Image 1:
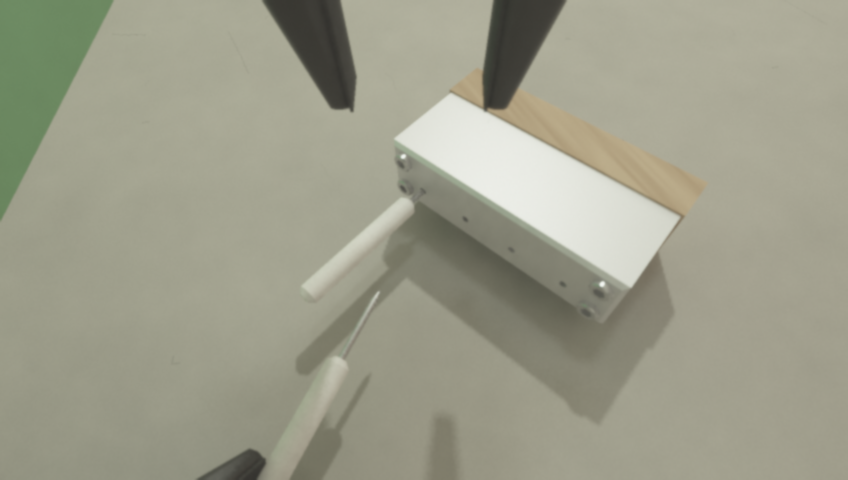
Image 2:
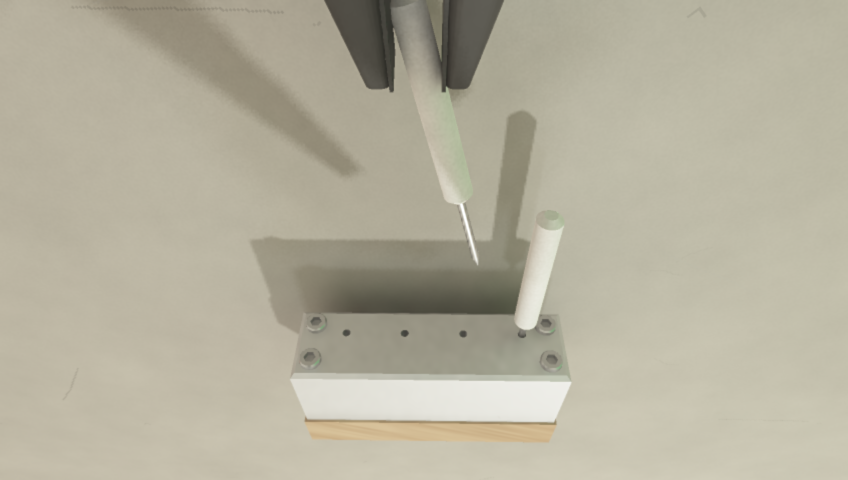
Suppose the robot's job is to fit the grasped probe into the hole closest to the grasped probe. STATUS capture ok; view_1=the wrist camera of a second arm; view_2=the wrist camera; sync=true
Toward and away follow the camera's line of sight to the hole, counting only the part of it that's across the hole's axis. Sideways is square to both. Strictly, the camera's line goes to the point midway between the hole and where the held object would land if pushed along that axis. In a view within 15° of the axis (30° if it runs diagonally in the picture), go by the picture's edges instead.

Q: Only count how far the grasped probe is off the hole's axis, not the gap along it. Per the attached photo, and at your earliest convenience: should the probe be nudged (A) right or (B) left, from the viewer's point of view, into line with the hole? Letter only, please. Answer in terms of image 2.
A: B
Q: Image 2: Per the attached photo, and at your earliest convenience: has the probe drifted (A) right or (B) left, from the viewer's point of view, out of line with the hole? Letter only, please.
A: A
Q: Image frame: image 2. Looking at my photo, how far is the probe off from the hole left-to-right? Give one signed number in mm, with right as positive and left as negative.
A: +2.2 mm
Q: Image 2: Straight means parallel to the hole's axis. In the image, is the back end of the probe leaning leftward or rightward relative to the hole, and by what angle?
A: Leftward, 15°
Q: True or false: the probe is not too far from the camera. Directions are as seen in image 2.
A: True
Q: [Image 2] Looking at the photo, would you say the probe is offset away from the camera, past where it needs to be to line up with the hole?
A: No
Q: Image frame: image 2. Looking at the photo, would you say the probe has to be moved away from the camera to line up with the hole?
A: Yes
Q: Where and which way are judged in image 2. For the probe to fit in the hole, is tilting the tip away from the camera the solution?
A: Yes
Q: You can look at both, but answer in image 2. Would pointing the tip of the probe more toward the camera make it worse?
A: Yes
